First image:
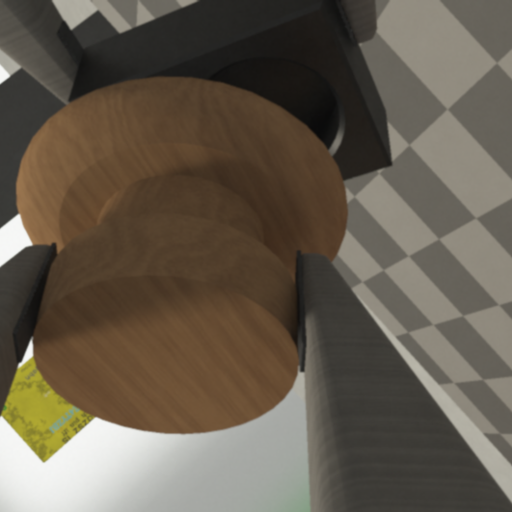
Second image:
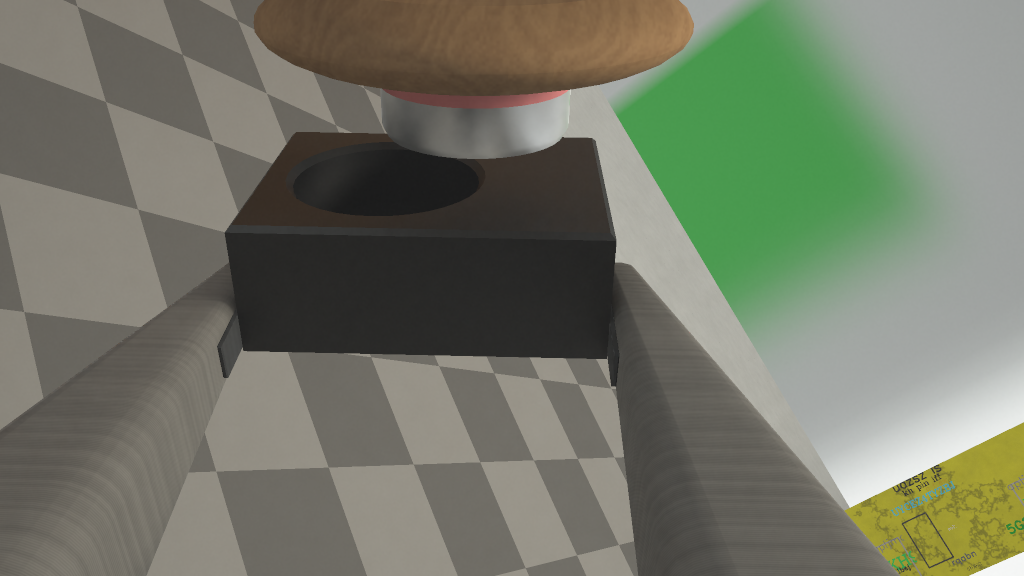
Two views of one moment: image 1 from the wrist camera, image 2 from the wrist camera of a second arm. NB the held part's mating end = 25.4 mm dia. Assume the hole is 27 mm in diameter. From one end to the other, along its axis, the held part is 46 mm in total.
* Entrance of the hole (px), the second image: (386, 175)
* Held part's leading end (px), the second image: (475, 129)
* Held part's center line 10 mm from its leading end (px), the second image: (475, 55)
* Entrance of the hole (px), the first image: (267, 124)
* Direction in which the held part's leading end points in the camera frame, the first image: [0.03, -0.74, 0.67]
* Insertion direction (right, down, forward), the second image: [-0.02, 0.87, 0.49]
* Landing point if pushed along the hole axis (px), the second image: (476, 188)
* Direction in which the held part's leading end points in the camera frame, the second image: [-0.02, 0.88, 0.47]

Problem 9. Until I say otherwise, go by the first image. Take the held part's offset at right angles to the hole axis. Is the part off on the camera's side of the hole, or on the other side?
the other side

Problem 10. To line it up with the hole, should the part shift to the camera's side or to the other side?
the camera's side
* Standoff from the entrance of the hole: 8.7 mm
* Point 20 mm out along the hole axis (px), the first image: (264, 195)

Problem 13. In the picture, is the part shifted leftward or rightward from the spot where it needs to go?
It's shifted leftward.

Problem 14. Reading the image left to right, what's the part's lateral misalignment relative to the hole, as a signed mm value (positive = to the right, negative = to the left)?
-13.6 mm
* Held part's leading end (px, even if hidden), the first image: (189, 160)

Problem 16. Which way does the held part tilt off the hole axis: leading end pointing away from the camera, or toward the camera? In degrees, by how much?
Toward, 1.0°
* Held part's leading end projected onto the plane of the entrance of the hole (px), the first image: (193, 130)
